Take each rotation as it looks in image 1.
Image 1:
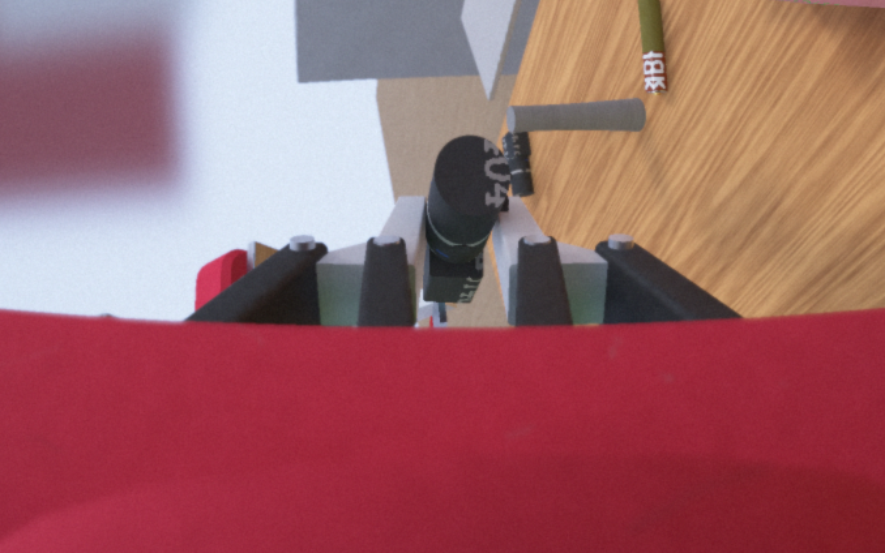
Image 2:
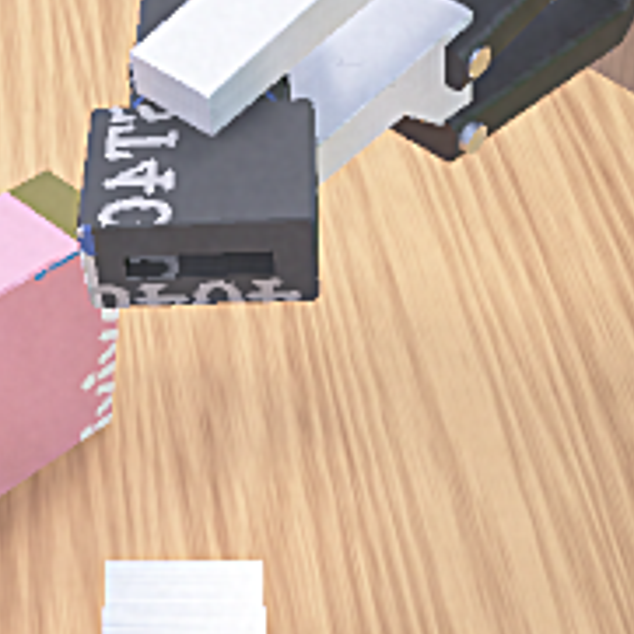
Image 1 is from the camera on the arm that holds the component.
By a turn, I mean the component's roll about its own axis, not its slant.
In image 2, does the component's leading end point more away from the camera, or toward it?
toward

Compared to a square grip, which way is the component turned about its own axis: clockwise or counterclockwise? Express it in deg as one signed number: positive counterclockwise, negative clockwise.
0
